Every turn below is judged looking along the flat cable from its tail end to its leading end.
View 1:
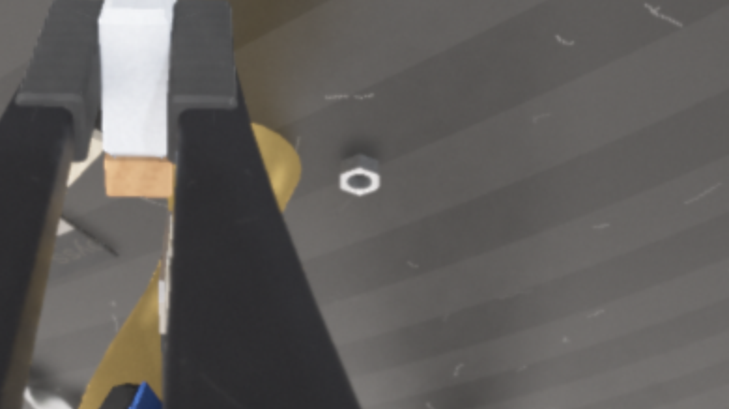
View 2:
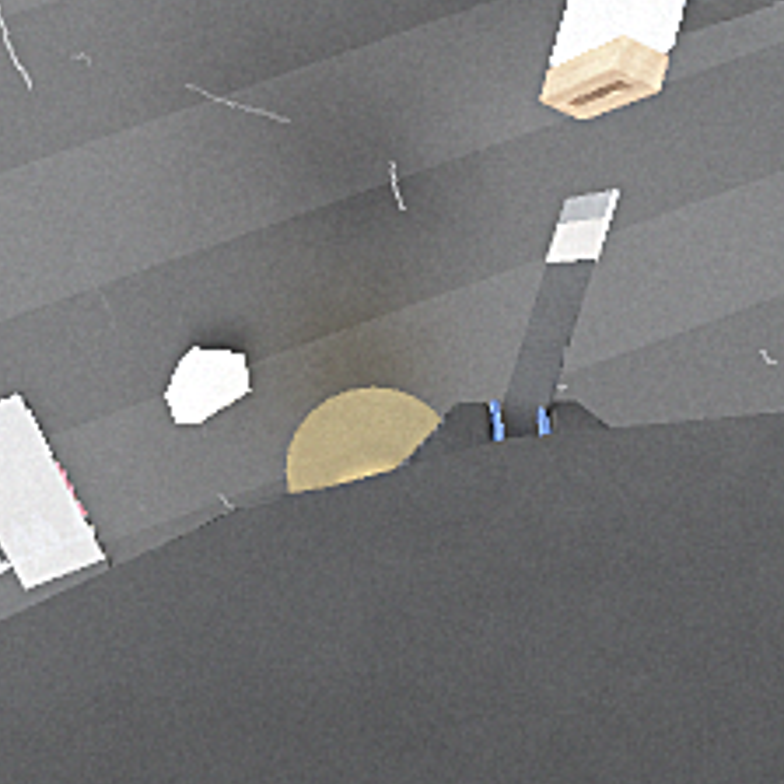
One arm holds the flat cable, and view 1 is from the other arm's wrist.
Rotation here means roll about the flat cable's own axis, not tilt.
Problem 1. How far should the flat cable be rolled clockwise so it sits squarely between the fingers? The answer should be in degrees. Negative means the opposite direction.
-21.1
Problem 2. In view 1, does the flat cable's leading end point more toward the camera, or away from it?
Toward
